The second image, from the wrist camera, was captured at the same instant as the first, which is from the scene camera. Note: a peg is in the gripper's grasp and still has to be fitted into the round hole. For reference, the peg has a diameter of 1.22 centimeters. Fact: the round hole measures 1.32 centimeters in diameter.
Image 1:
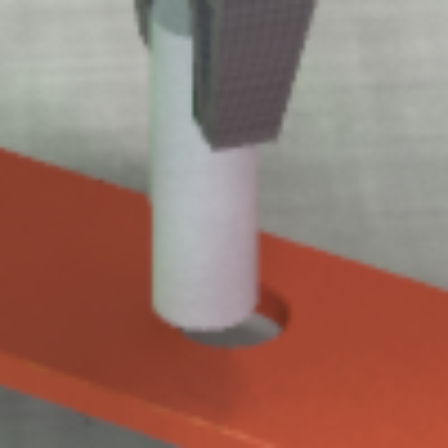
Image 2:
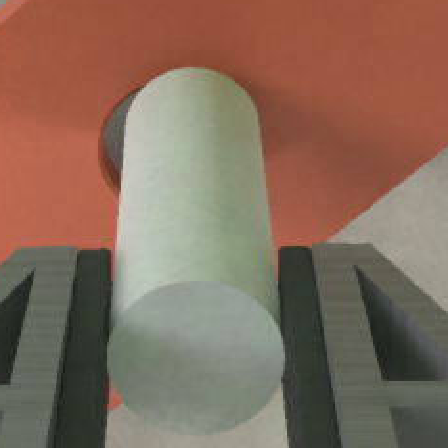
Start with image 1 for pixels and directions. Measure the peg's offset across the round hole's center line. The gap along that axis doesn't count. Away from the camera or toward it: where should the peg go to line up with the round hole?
Toward it
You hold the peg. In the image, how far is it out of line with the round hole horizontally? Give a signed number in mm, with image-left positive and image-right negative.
+3.1 mm
